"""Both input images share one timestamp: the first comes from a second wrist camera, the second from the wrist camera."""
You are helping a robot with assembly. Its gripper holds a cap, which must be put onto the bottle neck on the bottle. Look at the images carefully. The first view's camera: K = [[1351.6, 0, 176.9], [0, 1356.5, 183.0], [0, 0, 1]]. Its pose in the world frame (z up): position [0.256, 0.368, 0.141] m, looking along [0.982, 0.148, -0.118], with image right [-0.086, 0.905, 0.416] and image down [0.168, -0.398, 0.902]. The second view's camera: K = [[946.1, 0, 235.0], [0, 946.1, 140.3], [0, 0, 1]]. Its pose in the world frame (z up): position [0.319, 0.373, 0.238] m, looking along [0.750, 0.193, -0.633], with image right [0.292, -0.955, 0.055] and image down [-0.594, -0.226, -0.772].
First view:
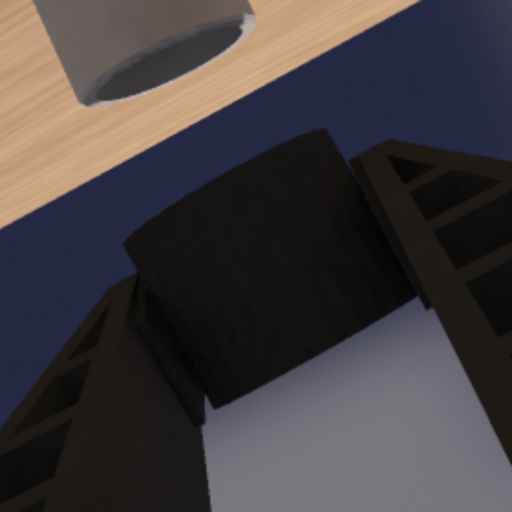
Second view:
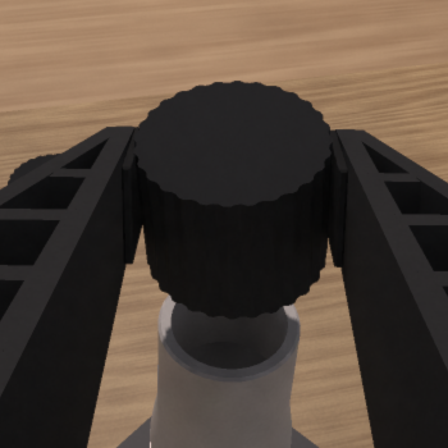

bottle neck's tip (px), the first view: (169,64)
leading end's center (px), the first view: (225,188)
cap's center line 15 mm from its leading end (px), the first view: (282,289)
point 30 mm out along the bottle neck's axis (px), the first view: (266,273)
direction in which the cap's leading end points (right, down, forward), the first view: [-0.49, -0.86, 0.13]
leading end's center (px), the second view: (236,249)
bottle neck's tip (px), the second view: (229,321)
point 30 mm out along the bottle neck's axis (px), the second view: (239,198)
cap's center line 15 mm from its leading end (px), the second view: (234,182)
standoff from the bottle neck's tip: 18 mm
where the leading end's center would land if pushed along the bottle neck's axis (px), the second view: (231,317)
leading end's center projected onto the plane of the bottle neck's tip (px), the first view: (168,66)

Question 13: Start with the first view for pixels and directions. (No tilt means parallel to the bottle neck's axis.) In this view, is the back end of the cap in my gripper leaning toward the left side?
No

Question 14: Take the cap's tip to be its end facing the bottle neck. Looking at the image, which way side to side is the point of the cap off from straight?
Left

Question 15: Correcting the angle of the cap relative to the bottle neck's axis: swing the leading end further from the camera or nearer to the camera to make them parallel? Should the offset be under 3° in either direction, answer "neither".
neither

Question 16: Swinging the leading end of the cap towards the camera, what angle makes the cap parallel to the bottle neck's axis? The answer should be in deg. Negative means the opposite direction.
0

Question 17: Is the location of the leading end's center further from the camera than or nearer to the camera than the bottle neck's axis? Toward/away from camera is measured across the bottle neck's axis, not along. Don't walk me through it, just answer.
further

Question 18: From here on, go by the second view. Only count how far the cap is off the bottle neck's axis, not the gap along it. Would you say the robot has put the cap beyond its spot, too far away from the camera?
Yes
